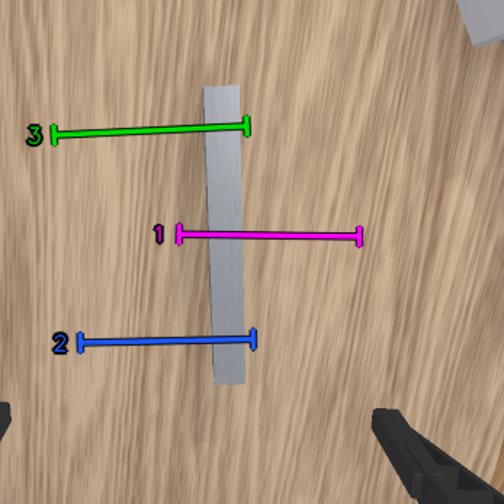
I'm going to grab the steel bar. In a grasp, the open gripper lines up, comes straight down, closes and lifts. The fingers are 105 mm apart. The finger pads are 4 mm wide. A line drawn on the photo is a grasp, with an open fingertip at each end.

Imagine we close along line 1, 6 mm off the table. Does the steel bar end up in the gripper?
Yes.
